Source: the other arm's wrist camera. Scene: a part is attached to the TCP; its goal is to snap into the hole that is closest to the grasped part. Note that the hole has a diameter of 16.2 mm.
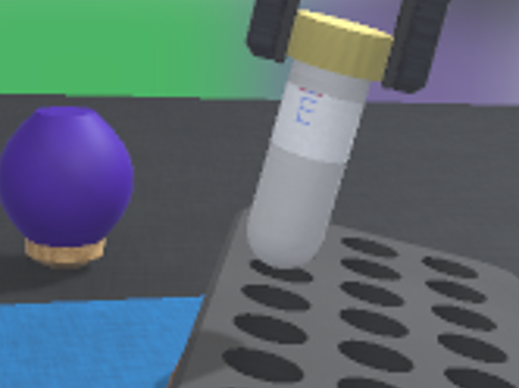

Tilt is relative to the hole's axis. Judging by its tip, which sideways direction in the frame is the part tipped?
Left
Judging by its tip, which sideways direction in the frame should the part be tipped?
Right
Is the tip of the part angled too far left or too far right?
Too far left
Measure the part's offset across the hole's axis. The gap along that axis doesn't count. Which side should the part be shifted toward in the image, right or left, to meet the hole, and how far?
Right, 2.3 mm
